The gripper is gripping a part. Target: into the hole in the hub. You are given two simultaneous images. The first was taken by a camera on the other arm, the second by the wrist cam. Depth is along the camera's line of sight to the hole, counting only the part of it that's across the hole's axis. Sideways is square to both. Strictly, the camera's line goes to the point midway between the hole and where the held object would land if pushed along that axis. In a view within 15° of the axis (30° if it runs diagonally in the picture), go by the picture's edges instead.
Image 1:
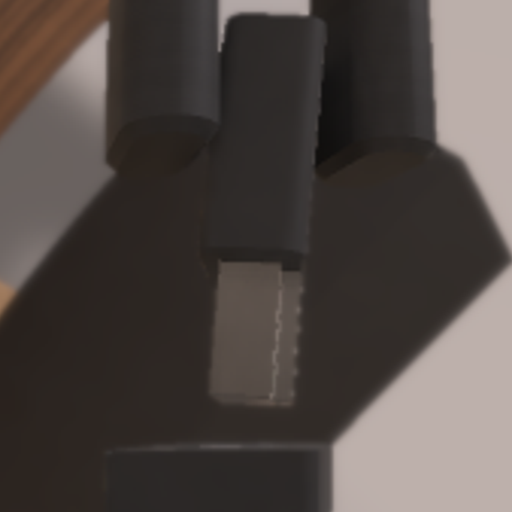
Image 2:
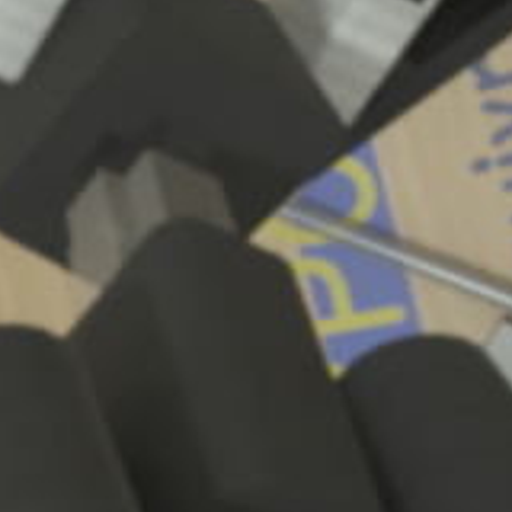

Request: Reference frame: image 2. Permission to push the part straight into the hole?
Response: No. Tilt the part's rear end 4° to the right, pivoting on its tip. Turn it 6° clockwise, as seen from its rear end. Shift the part 0.1 cm to the right. Then push it straight in.
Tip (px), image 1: (243, 401)
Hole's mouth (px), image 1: (237, 445)
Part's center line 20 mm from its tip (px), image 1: (257, 231)
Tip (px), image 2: (141, 214)
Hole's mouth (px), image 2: (140, 182)
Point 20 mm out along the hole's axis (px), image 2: (192, 313)
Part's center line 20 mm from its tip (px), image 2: (174, 357)
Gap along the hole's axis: 0.5 cm
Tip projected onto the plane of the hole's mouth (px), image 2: (129, 184)
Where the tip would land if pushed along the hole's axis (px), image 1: (243, 445)
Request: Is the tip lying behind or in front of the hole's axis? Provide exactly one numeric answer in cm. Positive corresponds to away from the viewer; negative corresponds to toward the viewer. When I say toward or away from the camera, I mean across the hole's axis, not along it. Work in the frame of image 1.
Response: 0.1
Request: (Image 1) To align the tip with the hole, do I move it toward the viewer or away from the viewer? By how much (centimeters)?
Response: 0.1 cm toward
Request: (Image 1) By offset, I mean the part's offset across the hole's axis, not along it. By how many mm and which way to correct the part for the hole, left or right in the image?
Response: 1 mm left
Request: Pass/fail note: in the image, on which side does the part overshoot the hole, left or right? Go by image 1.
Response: Right
